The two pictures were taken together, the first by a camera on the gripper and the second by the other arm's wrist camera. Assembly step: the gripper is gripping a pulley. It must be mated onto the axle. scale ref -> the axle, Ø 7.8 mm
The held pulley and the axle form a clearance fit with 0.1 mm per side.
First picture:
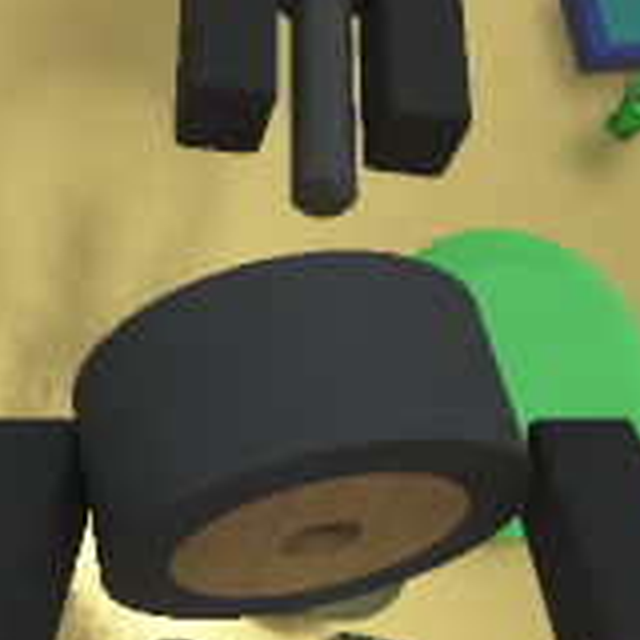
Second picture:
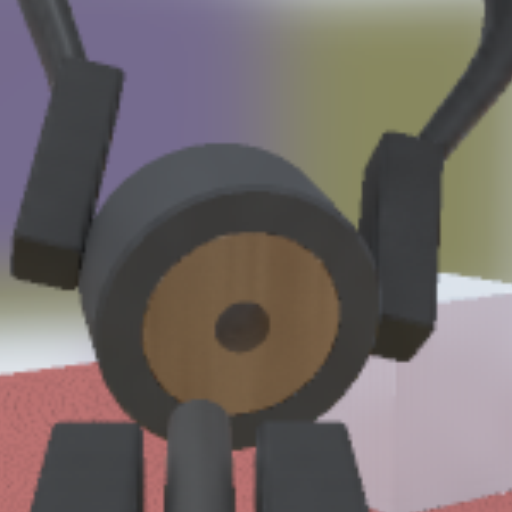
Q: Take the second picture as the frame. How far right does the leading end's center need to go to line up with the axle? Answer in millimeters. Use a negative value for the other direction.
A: -6.3
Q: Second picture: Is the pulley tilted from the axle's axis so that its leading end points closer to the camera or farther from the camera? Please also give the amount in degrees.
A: farther, 5 deg
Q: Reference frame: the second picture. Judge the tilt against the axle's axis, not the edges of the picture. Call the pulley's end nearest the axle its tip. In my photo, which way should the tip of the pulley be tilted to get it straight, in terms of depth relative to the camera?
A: Toward the camera
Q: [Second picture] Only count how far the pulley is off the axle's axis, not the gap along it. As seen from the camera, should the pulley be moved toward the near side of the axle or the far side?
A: far
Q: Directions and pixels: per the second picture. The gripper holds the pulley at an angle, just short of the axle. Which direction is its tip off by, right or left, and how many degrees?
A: Right, 12 degrees
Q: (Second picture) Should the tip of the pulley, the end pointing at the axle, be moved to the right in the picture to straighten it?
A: No
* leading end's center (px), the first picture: x=276, y=362
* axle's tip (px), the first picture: x=323, y=206
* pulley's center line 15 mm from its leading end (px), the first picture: x=310, y=496
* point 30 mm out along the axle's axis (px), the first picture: x=326, y=452
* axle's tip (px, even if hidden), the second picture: x=199, y=423
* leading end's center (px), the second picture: x=242, y=327
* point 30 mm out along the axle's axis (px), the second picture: x=199, y=330
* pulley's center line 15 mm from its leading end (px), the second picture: x=218, y=284
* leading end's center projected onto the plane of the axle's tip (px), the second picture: x=249, y=395
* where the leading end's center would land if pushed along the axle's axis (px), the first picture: x=278, y=181
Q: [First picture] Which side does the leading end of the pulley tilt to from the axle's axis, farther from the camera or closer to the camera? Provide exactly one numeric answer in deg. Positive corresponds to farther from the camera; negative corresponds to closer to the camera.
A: 1
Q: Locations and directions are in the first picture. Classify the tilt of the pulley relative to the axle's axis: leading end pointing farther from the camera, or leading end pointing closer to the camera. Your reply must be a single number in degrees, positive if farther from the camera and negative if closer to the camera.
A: 1
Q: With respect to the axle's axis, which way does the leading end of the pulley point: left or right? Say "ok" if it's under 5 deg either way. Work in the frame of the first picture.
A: left
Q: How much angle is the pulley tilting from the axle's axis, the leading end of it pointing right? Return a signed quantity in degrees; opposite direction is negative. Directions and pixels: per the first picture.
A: -13
